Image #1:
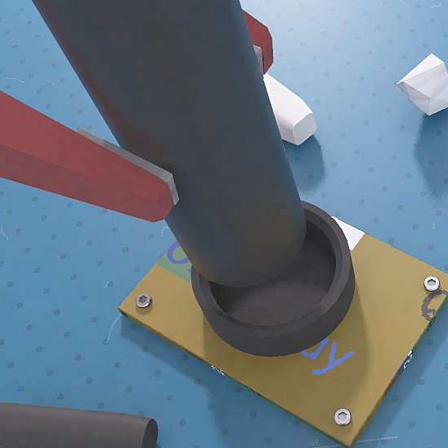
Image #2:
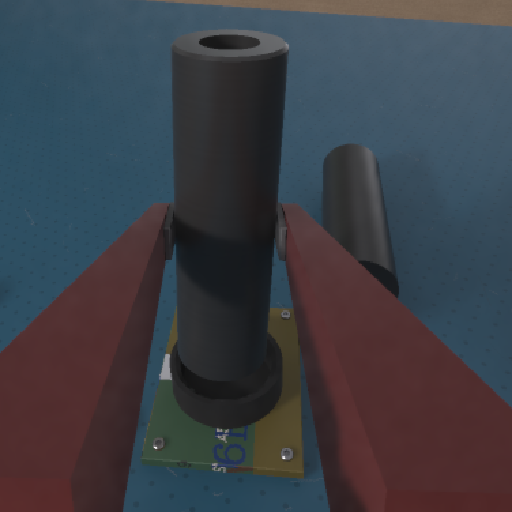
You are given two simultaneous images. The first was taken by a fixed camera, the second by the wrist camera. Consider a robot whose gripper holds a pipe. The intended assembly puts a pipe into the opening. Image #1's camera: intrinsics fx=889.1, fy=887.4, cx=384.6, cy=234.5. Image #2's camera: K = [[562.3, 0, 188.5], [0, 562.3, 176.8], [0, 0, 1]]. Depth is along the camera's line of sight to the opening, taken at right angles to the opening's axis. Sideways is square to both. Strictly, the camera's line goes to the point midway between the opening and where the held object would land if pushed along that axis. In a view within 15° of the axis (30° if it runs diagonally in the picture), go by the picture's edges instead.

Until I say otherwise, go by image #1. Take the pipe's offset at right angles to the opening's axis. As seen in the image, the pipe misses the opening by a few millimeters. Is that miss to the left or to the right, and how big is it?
To the left, 3 mm

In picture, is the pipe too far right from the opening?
No

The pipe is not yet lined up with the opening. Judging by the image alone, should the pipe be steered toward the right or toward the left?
Toward the right

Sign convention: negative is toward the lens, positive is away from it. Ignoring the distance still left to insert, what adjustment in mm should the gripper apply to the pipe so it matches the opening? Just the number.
-5

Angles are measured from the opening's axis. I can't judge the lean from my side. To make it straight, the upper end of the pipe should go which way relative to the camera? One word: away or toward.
away

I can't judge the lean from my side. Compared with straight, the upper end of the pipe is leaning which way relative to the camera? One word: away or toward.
toward
